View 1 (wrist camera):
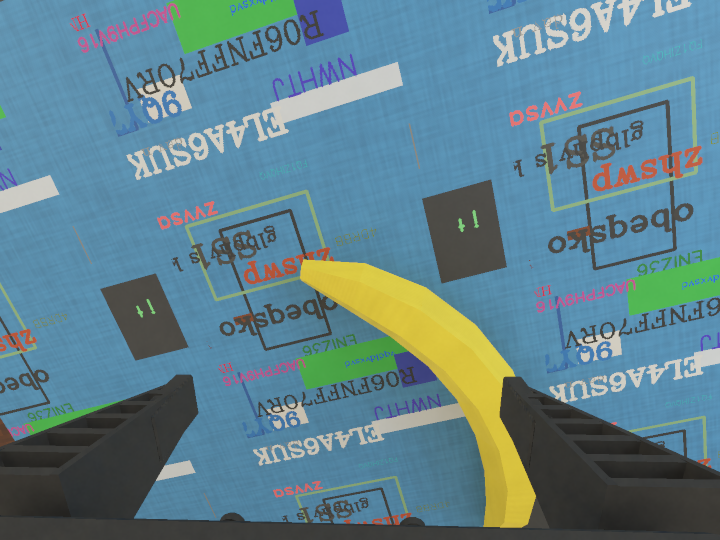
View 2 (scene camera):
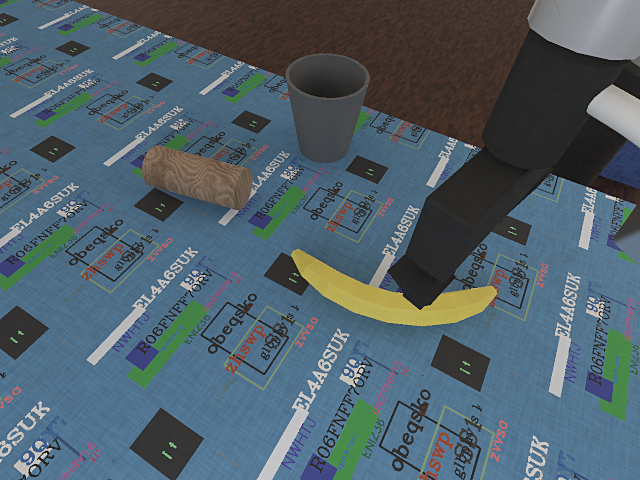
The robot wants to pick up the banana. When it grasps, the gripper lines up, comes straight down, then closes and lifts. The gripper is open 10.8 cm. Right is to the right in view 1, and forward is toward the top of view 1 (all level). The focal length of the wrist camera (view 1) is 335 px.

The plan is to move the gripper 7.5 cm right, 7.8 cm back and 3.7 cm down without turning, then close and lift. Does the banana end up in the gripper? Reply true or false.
true

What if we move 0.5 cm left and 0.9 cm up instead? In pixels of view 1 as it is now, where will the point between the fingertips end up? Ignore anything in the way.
(329, 411)
